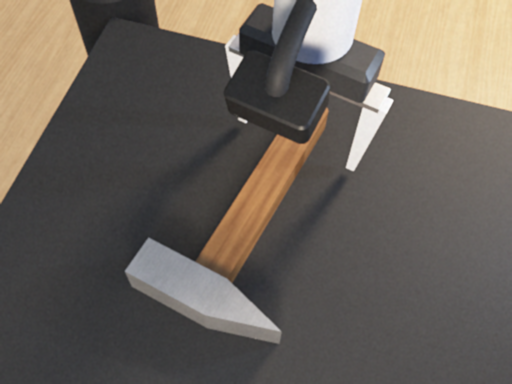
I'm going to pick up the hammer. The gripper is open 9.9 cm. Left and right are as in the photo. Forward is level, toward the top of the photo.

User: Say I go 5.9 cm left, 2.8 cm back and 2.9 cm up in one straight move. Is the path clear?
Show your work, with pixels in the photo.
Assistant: Path of the gripper's tip: [297, 141] to [229, 148]
Height above the table: 0.8 cm to 3.7 cm
Nothing is in the way.
Answer: Yes.
